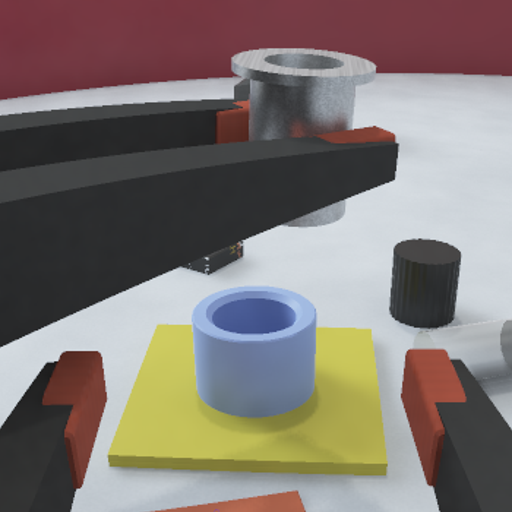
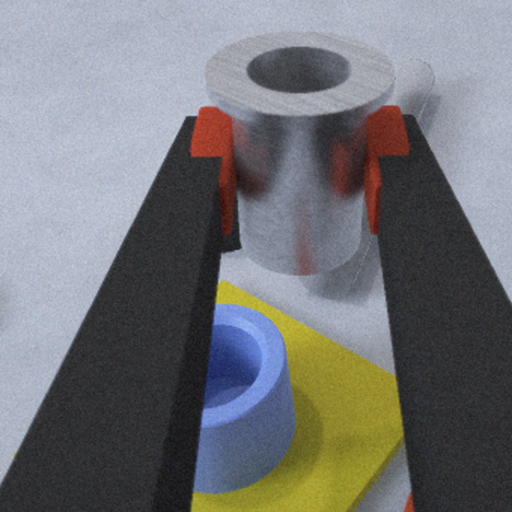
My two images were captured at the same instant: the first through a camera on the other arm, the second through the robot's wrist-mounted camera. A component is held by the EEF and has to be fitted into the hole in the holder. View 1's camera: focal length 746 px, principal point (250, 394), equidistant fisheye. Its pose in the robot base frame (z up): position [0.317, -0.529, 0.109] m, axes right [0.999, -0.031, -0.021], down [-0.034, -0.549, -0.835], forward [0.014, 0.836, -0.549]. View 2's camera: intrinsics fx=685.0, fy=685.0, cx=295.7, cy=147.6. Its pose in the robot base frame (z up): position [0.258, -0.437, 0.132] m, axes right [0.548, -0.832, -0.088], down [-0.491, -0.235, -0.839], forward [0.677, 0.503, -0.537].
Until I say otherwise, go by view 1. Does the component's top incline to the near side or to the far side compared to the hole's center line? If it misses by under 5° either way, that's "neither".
neither
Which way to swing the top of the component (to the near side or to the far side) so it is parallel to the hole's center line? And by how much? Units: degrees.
4° to the far side
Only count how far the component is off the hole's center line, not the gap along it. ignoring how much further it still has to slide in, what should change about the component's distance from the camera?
make it farther
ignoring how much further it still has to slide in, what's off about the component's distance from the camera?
it's too close
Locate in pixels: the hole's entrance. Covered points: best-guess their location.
(254, 311)
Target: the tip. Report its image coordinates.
(295, 207)
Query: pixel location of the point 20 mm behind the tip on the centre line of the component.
(301, 113)
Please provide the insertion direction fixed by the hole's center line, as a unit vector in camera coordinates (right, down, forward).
[0.02, 0.84, 0.55]
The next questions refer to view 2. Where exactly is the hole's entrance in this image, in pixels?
(209, 358)
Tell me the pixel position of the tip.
(300, 233)
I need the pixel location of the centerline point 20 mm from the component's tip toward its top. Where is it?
(299, 131)
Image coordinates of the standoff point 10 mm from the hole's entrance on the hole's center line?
(201, 324)
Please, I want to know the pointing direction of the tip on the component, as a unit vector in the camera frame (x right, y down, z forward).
[0.01, 0.84, 0.54]
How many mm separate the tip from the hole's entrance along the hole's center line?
33.8 mm
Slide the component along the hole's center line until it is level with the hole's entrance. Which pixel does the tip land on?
(315, 368)
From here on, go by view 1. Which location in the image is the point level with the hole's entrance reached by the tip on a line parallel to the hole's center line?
(294, 349)
